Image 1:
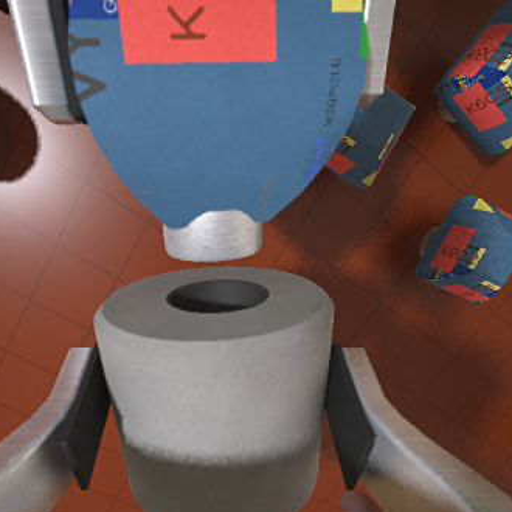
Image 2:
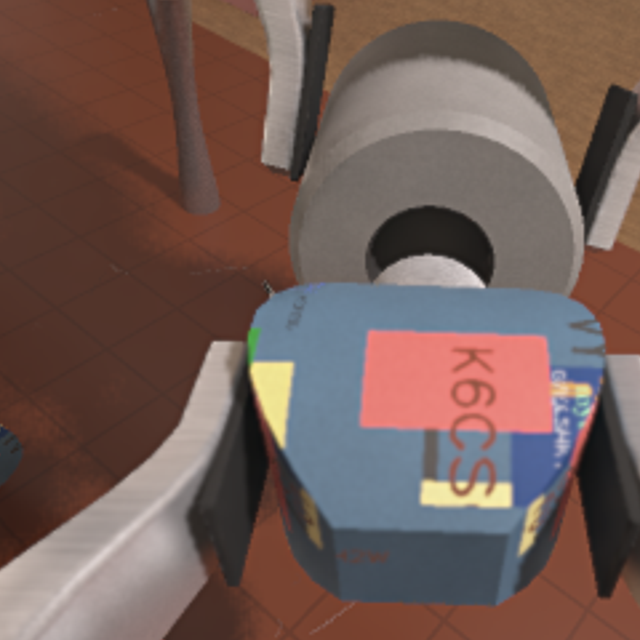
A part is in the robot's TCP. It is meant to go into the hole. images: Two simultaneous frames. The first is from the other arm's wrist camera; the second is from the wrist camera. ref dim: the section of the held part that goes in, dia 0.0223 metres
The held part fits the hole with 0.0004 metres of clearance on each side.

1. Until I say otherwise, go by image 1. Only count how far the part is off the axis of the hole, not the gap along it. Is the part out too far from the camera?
Yes
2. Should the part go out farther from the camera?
No
